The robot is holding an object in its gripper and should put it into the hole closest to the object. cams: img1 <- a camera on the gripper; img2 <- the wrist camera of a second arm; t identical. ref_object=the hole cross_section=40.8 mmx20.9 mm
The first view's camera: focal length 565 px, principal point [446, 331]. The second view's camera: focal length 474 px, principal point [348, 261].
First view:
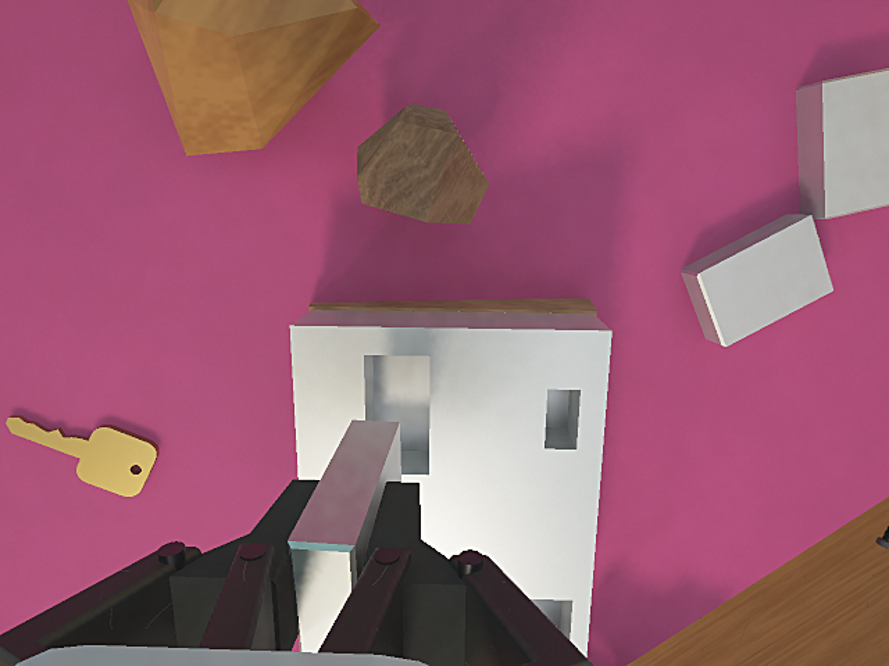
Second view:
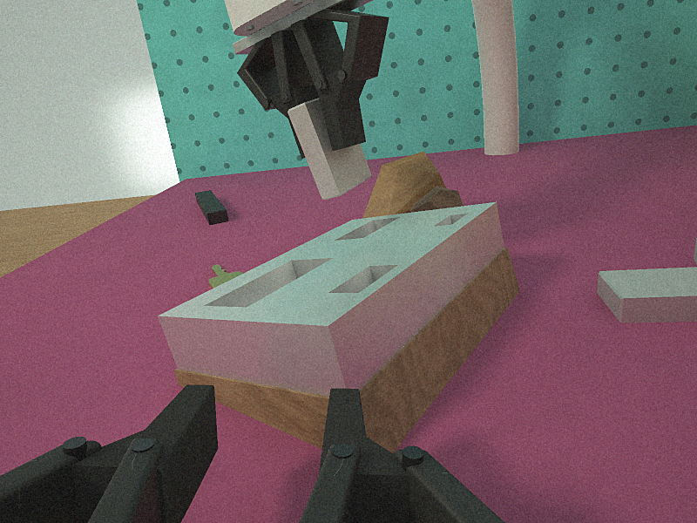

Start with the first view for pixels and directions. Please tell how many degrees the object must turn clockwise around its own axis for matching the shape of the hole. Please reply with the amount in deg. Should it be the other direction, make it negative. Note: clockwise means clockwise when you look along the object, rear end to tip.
0

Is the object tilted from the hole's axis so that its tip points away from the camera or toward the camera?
toward

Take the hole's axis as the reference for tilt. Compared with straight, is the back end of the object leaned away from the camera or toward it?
Away from the camera

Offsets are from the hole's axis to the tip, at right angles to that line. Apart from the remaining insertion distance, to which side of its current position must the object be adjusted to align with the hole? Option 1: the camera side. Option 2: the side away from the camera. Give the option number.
1

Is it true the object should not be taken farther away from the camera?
Yes

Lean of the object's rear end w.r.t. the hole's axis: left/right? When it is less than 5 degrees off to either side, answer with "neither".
neither

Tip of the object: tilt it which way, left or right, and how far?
2° to the left

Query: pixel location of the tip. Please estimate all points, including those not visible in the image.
[378, 471]

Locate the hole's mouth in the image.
[397, 416]

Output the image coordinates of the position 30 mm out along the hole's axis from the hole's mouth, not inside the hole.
[384, 457]

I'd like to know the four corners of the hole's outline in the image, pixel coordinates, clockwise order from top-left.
[363, 355], [429, 356], [429, 474], [366, 473]

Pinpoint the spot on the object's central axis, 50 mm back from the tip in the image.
[326, 613]

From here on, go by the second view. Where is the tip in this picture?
[348, 188]

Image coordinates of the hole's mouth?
[368, 228]

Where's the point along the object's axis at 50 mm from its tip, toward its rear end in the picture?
[315, 100]

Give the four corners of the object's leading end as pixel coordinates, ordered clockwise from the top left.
[324, 199], [355, 181], [370, 177], [340, 195]

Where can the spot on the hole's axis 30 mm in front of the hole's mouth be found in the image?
[355, 178]

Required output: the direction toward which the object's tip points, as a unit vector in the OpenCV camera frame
[0.35, 0.89, 0.28]

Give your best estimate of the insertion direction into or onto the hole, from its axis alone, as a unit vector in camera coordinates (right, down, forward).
[0.25, 0.94, 0.25]

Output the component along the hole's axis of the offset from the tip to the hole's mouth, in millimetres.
25.9 mm

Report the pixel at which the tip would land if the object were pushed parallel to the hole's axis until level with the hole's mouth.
[359, 231]

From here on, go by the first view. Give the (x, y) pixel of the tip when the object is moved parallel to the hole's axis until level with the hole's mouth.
[390, 434]

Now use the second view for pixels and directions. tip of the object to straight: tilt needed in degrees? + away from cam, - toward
-3°

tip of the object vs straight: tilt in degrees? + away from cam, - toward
+3°

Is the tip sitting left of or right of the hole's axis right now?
left
